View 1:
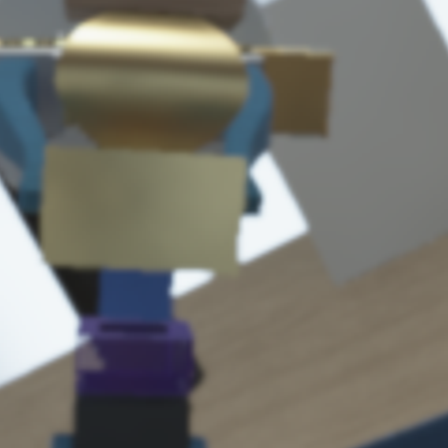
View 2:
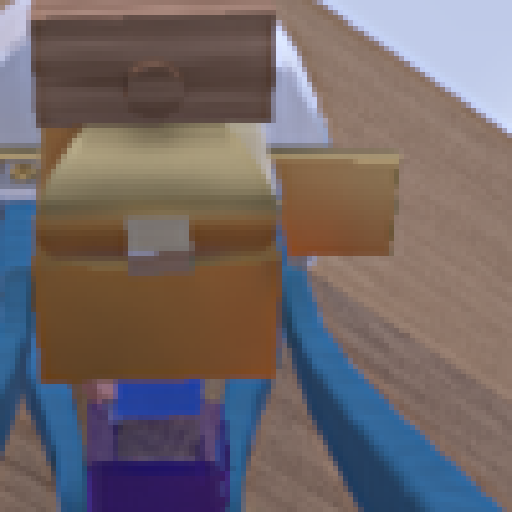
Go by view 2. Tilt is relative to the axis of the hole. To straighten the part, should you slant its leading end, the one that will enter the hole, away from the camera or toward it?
toward

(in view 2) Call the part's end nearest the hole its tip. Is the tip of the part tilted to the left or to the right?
The tip is tilted to the right.

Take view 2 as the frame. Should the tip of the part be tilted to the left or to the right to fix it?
The tip should be tilted to the left.

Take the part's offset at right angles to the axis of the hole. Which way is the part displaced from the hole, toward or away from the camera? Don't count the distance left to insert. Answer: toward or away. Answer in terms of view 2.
away
